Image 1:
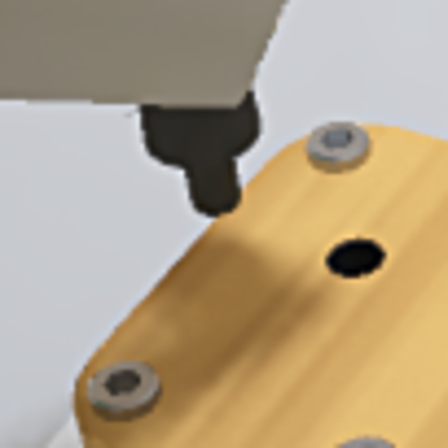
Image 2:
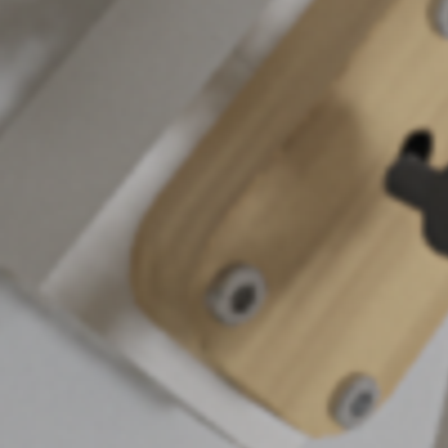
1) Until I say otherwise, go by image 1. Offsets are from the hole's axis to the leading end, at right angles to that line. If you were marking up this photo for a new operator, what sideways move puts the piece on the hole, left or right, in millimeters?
Right, 10 mm
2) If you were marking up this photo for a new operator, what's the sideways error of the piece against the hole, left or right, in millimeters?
Left, 10 mm
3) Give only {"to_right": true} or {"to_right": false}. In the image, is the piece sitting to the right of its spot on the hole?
{"to_right": false}
